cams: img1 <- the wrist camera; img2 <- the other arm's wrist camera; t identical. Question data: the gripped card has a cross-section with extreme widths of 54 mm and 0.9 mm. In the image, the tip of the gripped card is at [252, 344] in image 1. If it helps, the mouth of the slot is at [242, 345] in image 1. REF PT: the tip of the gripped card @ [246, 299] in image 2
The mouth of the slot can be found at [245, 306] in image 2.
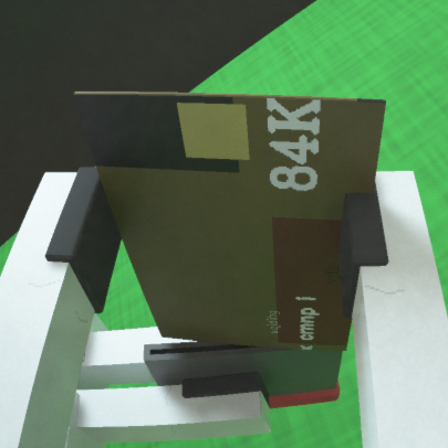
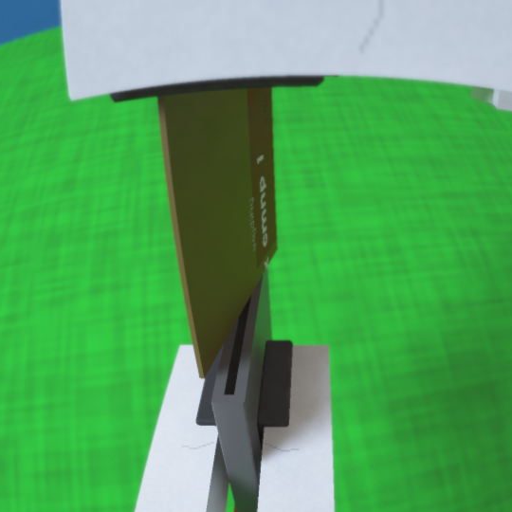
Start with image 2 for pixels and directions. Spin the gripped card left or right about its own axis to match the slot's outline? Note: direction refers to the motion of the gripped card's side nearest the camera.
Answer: Right
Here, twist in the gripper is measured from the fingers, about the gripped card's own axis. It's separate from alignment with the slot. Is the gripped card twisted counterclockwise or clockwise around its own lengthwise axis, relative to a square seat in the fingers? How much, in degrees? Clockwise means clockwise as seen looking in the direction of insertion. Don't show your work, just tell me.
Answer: Clockwise, 4 deg
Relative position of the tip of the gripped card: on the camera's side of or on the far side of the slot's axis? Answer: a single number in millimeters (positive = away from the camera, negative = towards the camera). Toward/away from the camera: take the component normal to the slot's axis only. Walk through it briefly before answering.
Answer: Image 2: tip at [246, 299], slot at [245, 306]
Image 1: tip at [252, 344], slot at [242, 345]
Let g be the gap along the axis, d the offset away from image 2's camera, and s the offset to the right in image 2
s ≈ 0.5 mm
In image 2 it looks 1.5 mm out along the axis: 0.86 g + 0.51 d = 1.5
In image 1 it looks 2.8 mm across the axis (right is positive): 1.0 d + 0.07 s = 2.8
Solving: g = 0.1 mm, d = 2.8 mm
=> 2.8
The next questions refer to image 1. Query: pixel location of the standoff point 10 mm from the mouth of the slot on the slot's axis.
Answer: [239, 329]
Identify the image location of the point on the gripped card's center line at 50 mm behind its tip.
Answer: [237, 235]
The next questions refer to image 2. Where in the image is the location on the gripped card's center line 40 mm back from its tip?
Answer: [232, 111]
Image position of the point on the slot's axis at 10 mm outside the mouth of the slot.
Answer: [241, 264]
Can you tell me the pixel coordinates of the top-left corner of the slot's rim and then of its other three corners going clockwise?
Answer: [252, 254], [259, 254], [234, 392], [224, 392]
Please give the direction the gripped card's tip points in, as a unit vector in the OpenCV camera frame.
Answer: [0.00, 0.81, 0.58]
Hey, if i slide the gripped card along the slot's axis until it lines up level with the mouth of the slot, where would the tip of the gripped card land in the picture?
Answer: [246, 300]
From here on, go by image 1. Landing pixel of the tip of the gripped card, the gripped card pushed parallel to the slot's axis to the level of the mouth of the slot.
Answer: [252, 345]
